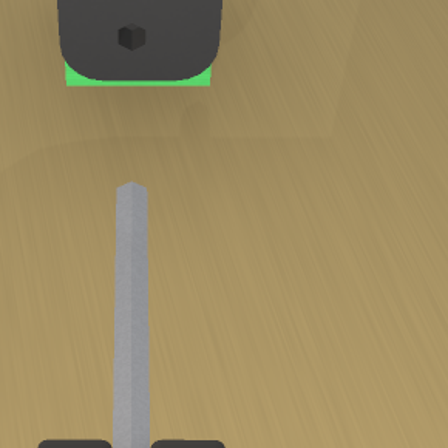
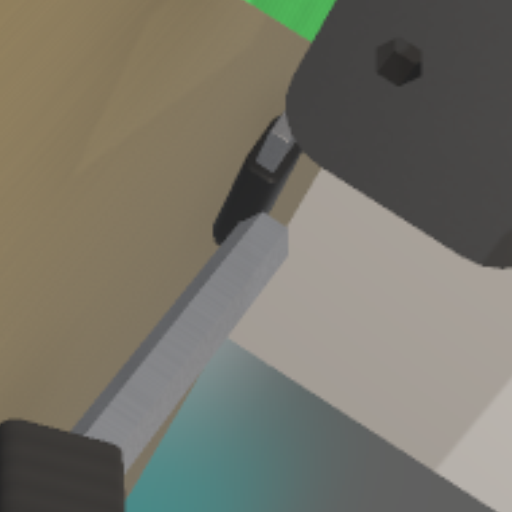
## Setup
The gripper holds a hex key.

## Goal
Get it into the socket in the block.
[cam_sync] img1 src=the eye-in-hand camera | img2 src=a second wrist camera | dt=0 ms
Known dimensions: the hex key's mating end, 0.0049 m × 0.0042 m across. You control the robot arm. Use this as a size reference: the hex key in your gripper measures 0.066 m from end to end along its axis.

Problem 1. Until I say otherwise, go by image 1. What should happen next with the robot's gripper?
It's lined up and straight, so push it straight in.
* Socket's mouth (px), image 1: (131, 37)
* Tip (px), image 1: (131, 193)
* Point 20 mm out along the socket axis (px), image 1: (131, 113)
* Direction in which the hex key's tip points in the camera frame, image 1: [0.00, -0.79, 0.62]
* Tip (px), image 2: (265, 237)
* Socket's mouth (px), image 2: (398, 61)
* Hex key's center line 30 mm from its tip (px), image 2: (120, 422)
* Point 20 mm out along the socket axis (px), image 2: (333, 147)
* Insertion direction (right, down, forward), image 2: [0.43, -0.57, 0.70]
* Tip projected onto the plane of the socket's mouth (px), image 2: (398, 61)
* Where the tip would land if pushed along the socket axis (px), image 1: (131, 37)
